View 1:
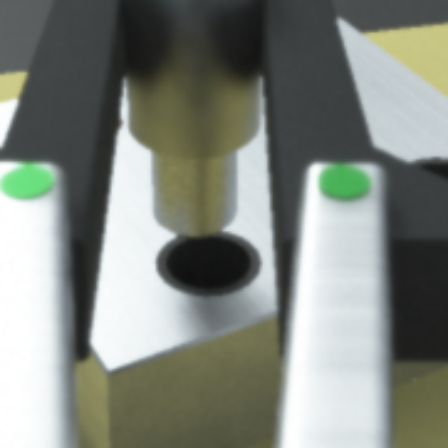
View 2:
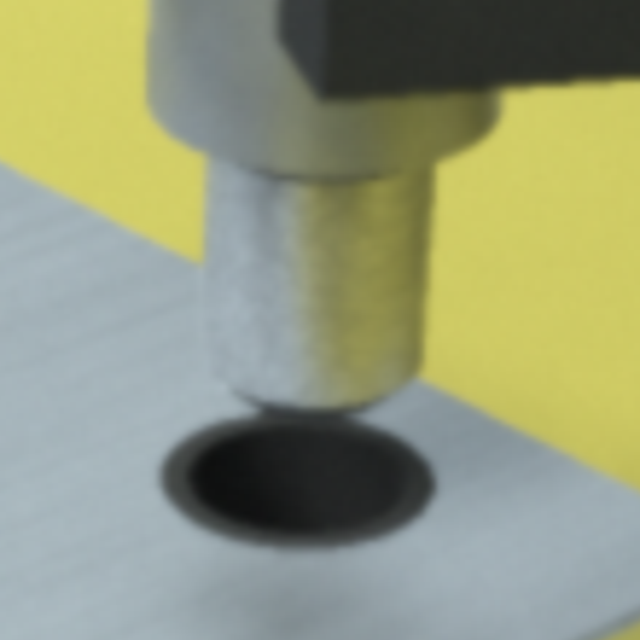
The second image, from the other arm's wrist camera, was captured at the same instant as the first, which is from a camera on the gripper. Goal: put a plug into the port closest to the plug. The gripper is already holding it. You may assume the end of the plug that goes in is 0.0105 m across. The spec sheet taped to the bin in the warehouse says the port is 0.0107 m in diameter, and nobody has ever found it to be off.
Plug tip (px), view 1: (194, 221)
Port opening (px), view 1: (208, 262)
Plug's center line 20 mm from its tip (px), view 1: (193, 78)
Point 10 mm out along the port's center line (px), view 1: (208, 194)
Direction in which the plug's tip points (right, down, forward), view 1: [0.00, 0.92, 0.38]
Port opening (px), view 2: (297, 479)
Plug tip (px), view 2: (310, 383)
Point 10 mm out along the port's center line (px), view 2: (307, 289)
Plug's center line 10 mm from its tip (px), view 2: (320, 183)
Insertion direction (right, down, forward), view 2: [0.00, 0.77, 0.64]
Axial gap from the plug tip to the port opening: 6.1 mm
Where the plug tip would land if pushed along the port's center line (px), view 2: (304, 497)
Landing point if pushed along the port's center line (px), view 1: (195, 261)
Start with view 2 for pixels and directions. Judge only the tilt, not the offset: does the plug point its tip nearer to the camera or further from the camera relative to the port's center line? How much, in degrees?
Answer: 0°
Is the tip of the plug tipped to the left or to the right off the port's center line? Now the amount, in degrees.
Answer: 0°
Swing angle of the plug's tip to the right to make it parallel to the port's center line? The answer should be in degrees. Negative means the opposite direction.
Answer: 0
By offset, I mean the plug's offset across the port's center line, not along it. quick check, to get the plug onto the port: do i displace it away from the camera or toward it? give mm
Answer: away from the camera, 1.7 mm
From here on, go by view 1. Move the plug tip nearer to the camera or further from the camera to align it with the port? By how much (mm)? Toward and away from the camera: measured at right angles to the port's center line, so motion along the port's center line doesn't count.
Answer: 0.1 mm nearer
